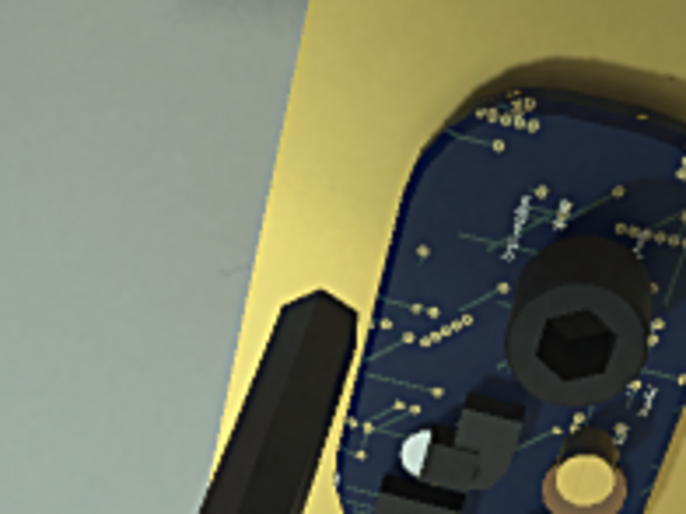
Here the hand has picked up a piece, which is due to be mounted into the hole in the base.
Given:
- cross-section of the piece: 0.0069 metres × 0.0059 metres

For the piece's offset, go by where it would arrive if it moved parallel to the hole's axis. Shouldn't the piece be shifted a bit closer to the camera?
No

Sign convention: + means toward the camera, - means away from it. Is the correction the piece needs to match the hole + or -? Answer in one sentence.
The correction is -.

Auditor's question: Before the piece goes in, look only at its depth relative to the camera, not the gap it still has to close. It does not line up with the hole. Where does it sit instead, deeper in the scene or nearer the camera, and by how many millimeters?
Nearer the camera, 7.2 mm

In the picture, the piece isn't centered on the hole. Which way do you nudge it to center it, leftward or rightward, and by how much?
Rightward, 20.7 mm

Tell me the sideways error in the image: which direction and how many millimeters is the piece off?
Left, 20.7 mm

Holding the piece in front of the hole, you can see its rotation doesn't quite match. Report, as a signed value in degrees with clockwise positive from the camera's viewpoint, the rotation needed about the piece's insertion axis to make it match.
+9.3 degrees

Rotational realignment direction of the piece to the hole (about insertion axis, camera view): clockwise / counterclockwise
clockwise

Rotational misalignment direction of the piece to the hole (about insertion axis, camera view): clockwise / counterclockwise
counterclockwise
